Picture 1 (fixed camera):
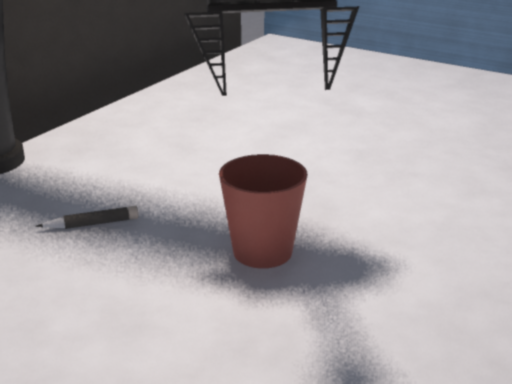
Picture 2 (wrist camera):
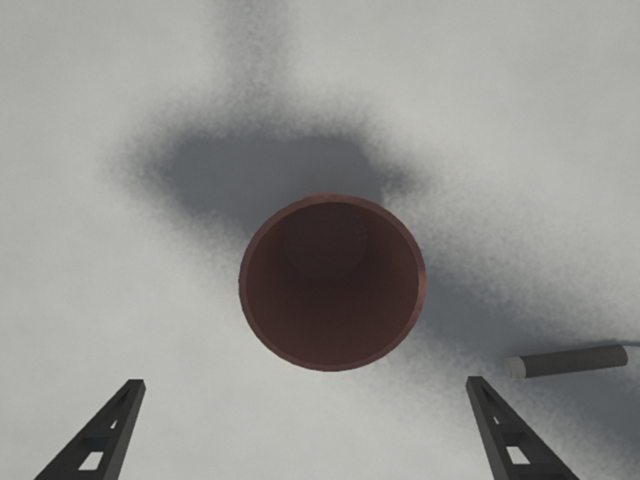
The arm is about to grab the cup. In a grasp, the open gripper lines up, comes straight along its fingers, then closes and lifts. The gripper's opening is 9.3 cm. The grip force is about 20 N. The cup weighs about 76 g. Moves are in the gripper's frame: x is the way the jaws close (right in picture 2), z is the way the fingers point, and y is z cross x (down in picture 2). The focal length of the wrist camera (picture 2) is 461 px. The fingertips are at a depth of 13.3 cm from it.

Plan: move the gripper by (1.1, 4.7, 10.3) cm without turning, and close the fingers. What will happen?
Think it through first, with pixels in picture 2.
Open fingertips: (240, 280) and (415, 280)
Their height above the table: 6.1 cm
Way in: clear.
The fingers overlap it by 3.3 cm from their tips.
Width at the pads: 8.1 cm
Once gripped, the pads press on it about 20° from head-on.
Weight: about 76 g
Center of mass: (328, 257)
The pads can hold that.
Answer: It's held firmly, and lifts cleanly.
